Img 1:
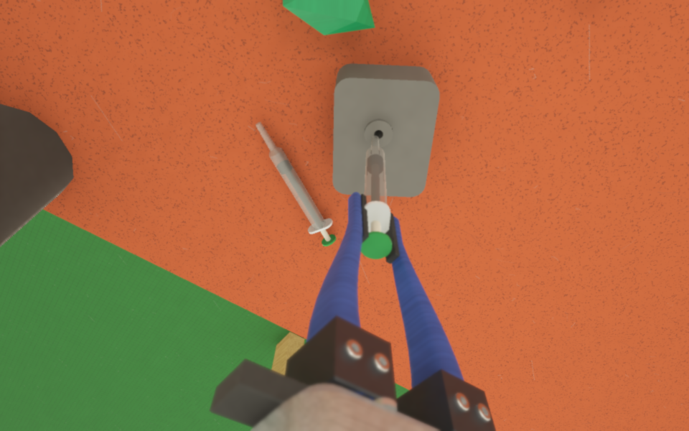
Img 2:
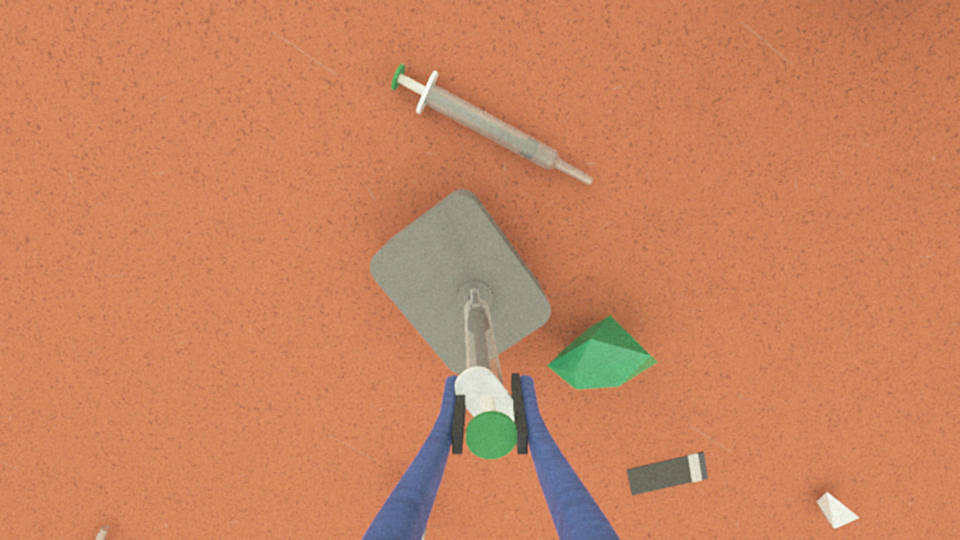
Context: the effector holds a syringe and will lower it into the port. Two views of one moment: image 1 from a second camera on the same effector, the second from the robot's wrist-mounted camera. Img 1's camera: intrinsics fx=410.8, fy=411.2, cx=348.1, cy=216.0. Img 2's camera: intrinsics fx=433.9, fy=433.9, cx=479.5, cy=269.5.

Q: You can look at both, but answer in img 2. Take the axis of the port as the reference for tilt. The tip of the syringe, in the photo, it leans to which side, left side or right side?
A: left

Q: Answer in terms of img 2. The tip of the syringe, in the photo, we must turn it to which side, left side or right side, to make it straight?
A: right

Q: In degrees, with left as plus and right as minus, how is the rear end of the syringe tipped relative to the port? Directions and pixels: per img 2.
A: -2°

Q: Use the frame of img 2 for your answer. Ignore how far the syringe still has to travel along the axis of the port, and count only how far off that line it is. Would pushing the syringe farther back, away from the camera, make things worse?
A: No

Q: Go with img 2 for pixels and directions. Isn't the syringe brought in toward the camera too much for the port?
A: Yes
